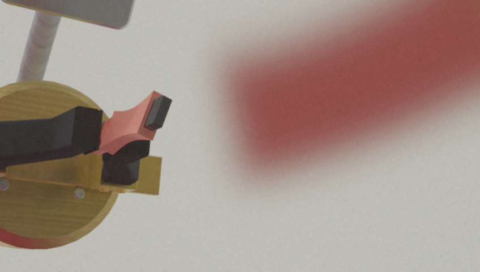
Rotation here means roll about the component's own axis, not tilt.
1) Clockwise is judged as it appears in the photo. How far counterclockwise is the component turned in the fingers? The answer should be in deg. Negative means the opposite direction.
-16
